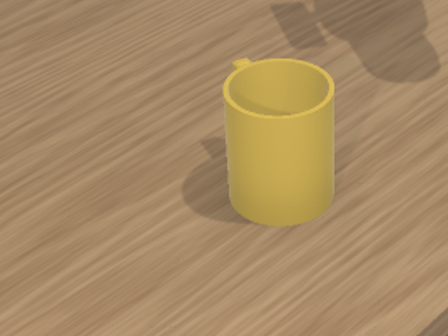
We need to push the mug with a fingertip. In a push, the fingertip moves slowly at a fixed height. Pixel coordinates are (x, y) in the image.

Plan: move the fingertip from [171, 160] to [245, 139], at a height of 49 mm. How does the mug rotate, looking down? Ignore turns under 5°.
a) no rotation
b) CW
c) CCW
a
